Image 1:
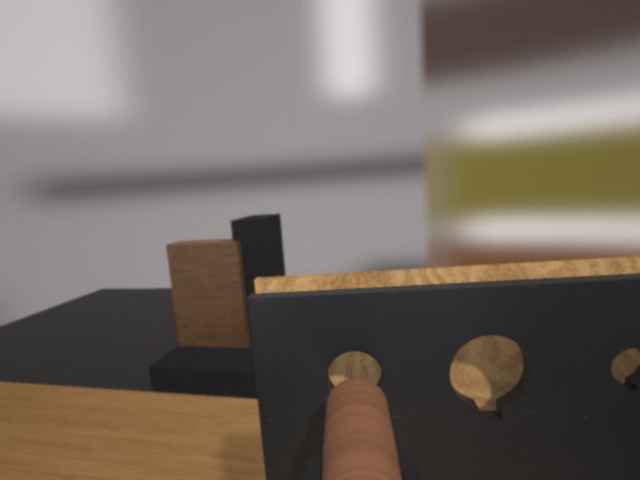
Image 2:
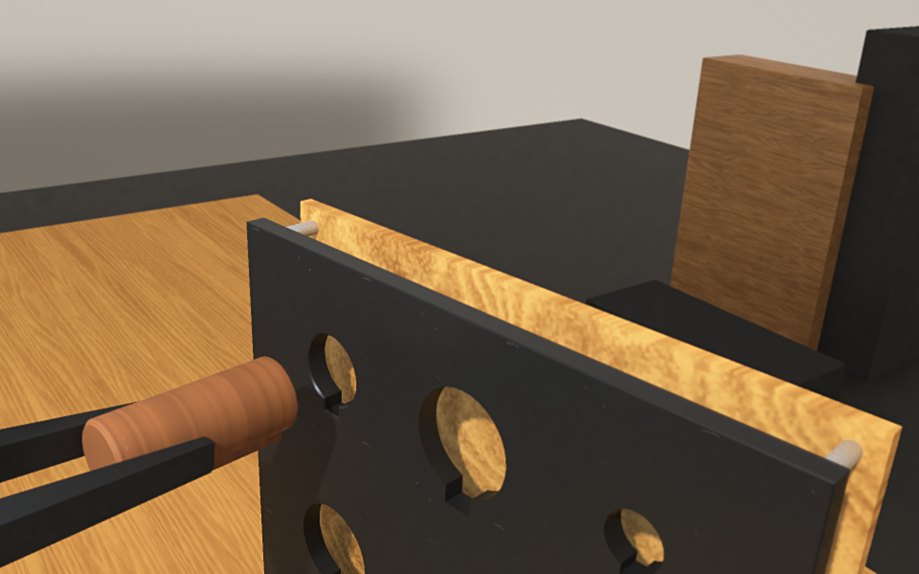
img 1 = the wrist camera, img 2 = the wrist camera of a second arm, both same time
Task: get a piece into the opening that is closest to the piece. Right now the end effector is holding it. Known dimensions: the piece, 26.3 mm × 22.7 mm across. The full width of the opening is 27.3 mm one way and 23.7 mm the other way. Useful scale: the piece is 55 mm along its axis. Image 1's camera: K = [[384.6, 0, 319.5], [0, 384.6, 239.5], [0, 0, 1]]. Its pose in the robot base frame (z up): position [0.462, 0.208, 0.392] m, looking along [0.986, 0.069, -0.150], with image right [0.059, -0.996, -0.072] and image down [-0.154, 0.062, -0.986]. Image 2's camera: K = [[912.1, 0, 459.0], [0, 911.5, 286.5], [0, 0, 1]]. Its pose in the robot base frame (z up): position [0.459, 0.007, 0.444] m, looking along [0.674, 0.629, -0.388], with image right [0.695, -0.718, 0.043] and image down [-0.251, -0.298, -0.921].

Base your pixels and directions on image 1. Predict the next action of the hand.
It's lined up and straight, so push it straight in.
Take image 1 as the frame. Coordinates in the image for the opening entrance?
(355, 378)
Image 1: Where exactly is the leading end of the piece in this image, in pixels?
(356, 404)
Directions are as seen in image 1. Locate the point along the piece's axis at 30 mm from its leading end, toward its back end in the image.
(360, 462)
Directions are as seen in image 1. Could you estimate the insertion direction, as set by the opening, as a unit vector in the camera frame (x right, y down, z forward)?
[0.06, -0.15, 0.99]
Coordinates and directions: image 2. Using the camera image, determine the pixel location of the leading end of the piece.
(277, 391)
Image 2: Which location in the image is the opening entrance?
(330, 370)
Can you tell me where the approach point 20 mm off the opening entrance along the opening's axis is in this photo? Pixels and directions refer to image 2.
(277, 392)
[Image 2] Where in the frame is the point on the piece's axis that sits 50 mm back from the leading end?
(118, 454)
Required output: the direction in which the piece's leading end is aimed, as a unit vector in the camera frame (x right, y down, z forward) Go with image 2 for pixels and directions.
[0.69, -0.25, 0.67]
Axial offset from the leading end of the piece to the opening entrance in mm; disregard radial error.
19.9 mm
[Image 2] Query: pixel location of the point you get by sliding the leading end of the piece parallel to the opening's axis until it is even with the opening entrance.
(330, 370)
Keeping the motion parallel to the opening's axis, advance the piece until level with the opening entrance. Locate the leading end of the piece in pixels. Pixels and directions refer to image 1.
(355, 377)
